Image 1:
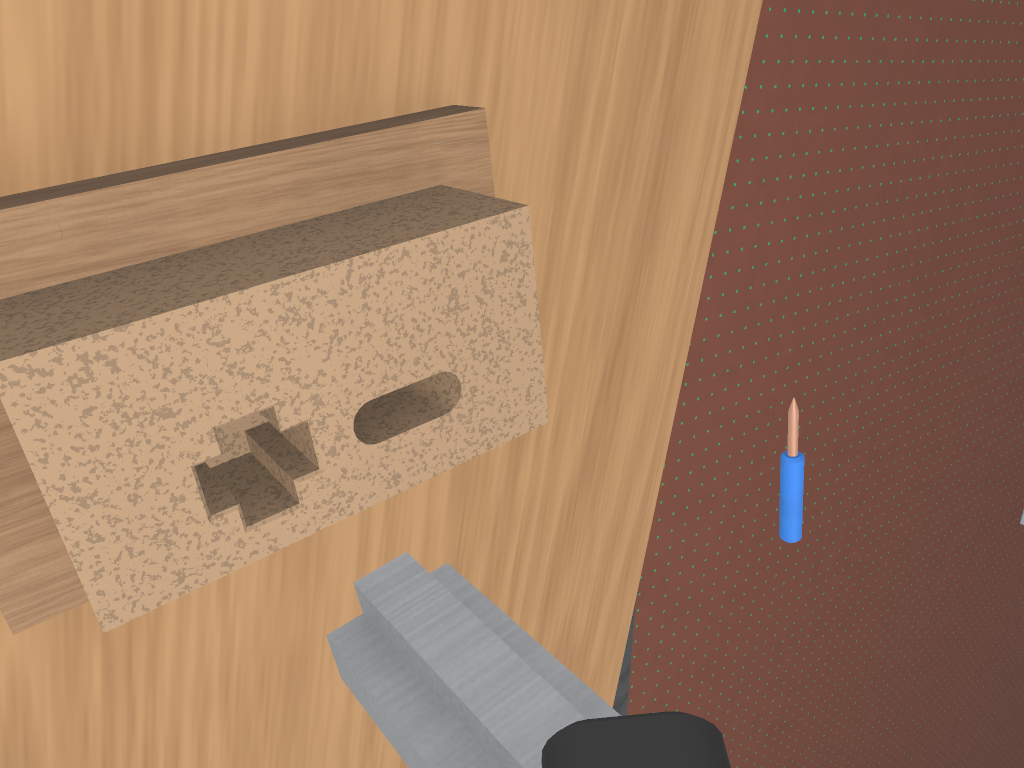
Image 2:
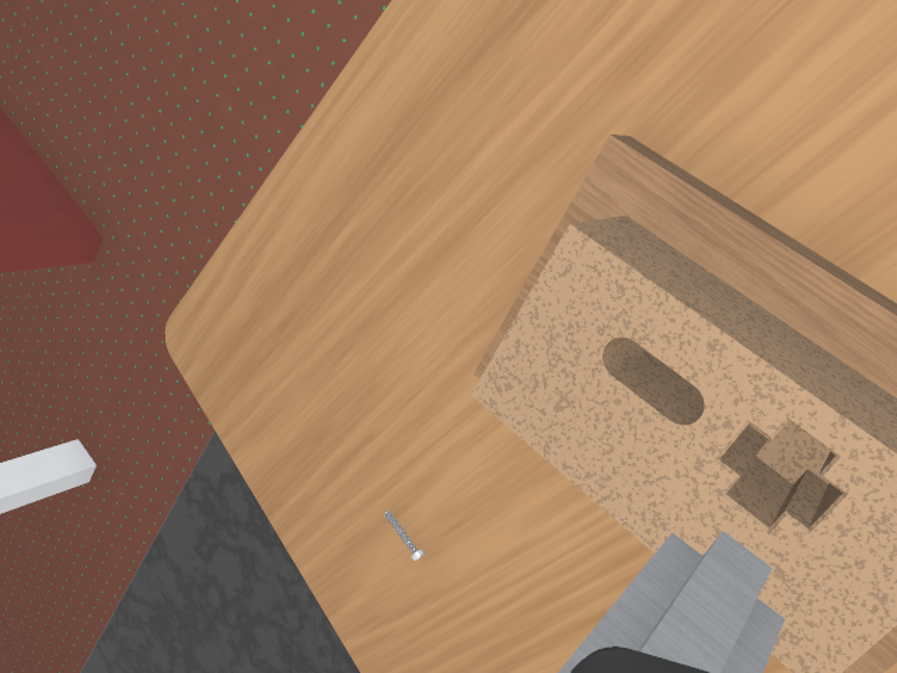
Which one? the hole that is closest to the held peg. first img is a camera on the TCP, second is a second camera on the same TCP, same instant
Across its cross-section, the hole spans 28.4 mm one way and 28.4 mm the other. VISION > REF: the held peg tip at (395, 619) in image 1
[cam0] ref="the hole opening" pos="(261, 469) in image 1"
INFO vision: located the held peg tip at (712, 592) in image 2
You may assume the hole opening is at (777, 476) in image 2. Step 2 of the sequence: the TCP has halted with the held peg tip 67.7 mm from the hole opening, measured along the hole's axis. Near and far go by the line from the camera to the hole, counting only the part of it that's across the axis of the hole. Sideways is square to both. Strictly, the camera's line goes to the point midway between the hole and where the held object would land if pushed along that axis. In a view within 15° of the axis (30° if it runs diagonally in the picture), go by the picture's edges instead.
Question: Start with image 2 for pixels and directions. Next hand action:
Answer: Roll the held peg 3.1° clockwise, as seen from its rear end. Then slide it straight in.
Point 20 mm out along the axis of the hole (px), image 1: (294, 503)
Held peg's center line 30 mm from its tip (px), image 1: (492, 722)
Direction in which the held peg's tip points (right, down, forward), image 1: [-0.60, -0.31, 0.74]
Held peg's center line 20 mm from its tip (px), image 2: (680, 644)
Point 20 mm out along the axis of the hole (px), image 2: (761, 503)
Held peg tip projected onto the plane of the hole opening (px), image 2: (782, 477)
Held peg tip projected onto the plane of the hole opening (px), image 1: (258, 472)
